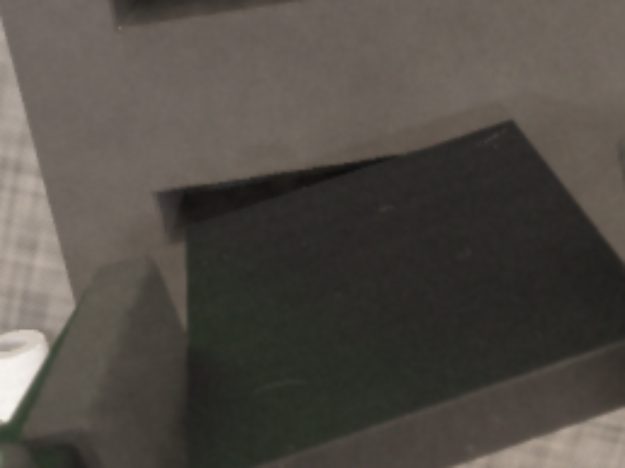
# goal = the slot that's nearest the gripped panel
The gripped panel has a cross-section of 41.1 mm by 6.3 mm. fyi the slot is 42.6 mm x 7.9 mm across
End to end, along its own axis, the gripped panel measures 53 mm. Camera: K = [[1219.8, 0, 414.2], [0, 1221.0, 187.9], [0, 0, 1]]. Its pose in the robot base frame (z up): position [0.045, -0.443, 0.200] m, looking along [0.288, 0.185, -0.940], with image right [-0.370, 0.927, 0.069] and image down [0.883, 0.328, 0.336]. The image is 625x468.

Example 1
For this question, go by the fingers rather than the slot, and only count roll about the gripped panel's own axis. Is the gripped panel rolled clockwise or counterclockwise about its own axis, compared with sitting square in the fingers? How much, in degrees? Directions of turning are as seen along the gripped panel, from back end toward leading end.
0°
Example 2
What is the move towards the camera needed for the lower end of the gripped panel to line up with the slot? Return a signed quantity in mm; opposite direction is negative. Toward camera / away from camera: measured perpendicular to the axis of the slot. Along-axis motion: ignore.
-7.3
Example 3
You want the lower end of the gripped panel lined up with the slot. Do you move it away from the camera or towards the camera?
Away
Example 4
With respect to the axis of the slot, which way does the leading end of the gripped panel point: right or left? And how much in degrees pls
Left, 6°
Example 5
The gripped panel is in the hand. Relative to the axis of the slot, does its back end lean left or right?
Right
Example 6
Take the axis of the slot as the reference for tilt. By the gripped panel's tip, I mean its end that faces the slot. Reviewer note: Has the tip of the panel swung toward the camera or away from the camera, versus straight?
The tip has swung 3° toward the camera.
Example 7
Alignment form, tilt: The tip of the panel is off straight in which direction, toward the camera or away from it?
The tip is off straight by 3° toward the camera.
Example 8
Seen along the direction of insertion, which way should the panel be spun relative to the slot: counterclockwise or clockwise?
It should be spun clockwise.
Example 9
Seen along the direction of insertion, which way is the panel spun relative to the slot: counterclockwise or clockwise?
It's spun counterclockwise.
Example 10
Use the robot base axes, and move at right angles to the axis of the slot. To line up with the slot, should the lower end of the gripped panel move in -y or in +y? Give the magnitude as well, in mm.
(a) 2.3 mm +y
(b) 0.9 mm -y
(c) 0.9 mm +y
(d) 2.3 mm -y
d
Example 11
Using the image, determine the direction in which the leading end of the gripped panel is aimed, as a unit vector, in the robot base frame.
[0.00, -0.12, -0.99]
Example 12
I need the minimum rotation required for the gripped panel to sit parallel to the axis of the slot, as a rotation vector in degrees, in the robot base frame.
[7, 0, 0]
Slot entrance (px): [315, 196]
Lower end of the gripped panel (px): [357, 195]
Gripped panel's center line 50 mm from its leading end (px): [437, 421]
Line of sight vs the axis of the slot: 20°
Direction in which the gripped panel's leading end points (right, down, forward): [-0.18, -0.37, 0.91]
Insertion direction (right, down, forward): [-0.07, -0.34, 0.94]
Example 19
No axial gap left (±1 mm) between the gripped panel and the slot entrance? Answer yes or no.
No
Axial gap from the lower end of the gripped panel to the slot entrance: 20.0 mm
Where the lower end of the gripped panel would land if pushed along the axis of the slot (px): [353, 144]
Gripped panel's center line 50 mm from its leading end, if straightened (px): [372, 402]
